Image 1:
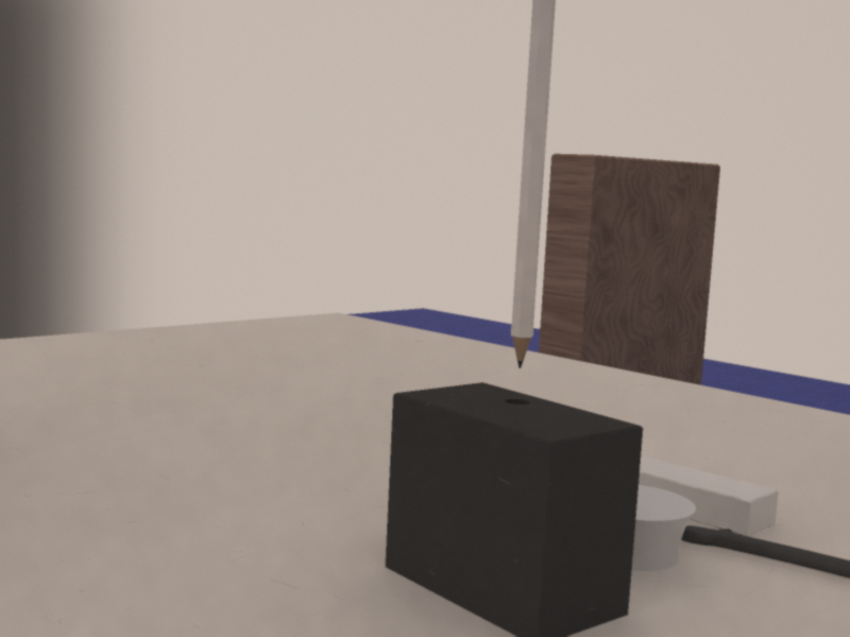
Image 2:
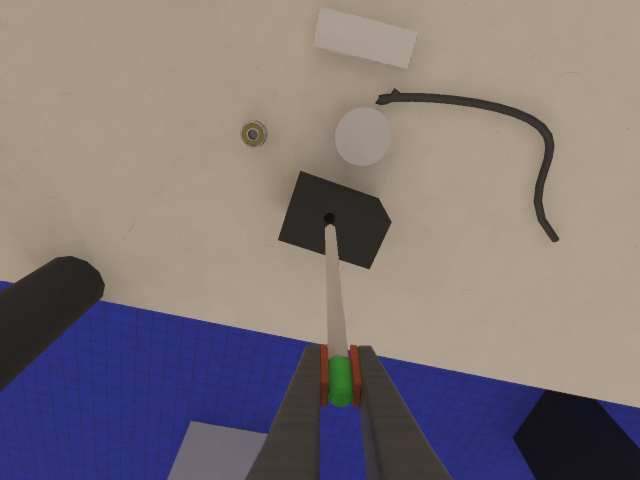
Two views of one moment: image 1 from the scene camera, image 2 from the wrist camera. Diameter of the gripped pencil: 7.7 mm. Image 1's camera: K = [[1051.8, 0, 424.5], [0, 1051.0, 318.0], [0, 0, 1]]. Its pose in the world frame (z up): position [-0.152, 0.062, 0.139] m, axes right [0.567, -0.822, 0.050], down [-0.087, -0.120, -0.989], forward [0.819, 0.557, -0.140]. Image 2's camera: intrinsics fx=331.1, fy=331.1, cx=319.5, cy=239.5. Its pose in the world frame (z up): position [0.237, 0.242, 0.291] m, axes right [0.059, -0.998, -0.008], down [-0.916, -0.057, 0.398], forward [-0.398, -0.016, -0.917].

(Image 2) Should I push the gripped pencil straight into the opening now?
Yes. It's lined up and straight, so push it straight in.

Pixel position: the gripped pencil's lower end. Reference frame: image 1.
[519, 368]

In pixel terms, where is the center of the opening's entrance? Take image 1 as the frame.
[517, 401]

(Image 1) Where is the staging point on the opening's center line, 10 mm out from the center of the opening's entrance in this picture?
[519, 372]

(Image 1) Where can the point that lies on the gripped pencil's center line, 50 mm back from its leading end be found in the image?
[529, 220]

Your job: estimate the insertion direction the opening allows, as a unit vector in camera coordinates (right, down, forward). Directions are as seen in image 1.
[-0.05, 0.99, 0.14]

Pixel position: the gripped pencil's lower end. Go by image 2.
[330, 223]

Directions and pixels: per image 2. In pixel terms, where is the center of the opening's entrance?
[329, 218]

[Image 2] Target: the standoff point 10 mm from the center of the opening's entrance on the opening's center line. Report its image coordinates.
[330, 223]

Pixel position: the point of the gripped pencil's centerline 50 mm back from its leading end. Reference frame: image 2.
[332, 255]

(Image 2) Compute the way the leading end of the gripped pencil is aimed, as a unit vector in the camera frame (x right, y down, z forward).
[0.01, -0.40, 0.92]

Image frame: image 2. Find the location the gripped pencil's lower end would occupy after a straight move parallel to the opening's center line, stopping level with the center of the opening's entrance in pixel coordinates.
[329, 218]

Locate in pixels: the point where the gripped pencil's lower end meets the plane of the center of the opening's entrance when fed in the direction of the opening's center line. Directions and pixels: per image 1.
[517, 401]

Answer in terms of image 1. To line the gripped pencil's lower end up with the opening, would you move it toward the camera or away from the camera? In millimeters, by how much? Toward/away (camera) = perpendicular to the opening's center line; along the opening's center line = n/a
toward, 0.2 mm

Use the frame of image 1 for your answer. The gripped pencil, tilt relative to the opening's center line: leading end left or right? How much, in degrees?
0°
